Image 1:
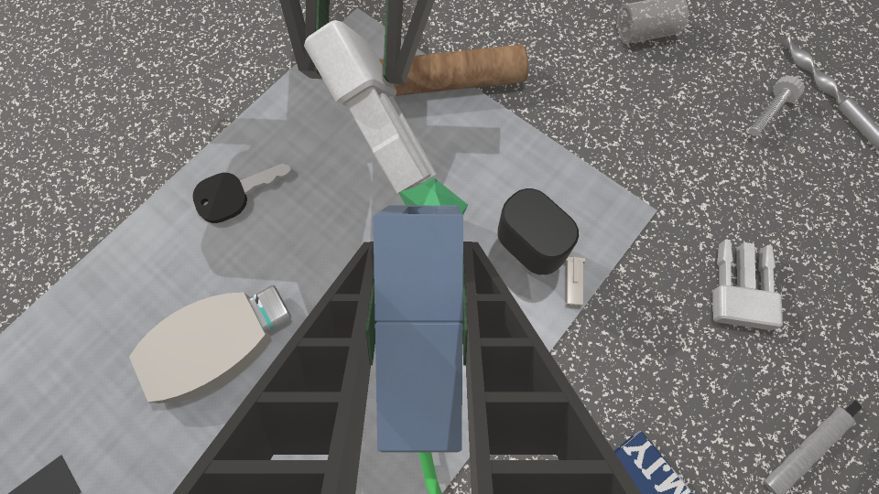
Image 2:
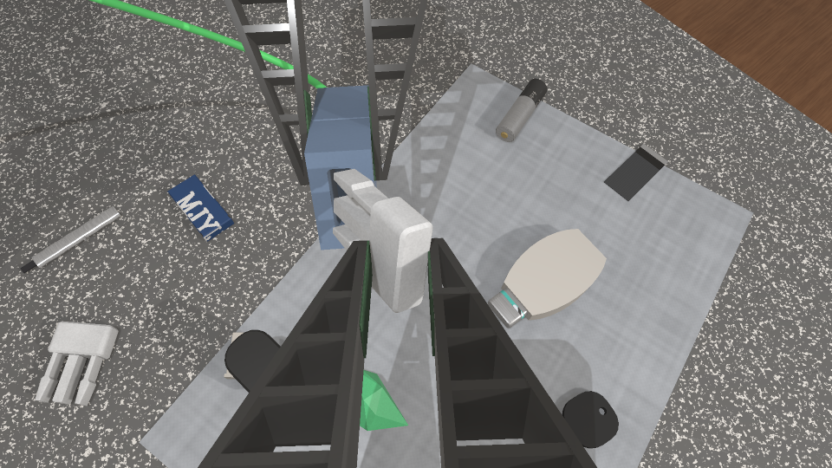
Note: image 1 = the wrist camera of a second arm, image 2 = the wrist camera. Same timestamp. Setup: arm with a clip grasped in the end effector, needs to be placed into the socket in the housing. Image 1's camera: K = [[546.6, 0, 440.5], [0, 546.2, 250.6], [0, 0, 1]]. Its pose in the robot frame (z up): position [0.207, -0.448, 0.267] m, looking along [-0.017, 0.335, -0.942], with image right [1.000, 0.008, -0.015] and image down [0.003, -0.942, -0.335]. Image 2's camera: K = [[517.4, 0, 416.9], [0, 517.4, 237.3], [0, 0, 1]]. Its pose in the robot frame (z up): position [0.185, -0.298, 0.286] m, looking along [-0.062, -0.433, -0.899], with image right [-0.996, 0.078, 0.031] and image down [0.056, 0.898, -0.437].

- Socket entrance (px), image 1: (421,209)
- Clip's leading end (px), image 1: (418,183)
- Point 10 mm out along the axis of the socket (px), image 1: (420,172)
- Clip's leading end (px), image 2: (343,202)
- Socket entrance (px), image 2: (344,202)
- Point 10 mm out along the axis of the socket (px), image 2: (343,219)
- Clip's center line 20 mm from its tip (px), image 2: (375,232)
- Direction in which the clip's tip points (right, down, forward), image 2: [-0.56, -0.51, 0.65]
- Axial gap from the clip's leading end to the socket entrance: 7 mm
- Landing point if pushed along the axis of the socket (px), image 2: (344,190)
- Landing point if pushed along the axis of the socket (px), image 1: (418,211)
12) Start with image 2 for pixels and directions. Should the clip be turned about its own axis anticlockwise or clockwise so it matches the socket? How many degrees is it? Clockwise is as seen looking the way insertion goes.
8 deg anticlockwise
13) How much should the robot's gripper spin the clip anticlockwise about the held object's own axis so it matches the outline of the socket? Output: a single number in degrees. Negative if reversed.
8
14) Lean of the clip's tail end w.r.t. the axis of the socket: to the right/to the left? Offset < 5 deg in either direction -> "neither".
Right
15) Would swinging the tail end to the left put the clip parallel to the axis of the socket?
Yes
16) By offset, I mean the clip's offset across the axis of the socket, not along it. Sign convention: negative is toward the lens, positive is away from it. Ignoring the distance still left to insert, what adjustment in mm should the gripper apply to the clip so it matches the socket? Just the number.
5
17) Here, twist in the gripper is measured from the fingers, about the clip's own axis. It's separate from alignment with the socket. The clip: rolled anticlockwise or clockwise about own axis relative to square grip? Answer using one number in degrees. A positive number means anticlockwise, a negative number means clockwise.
-9
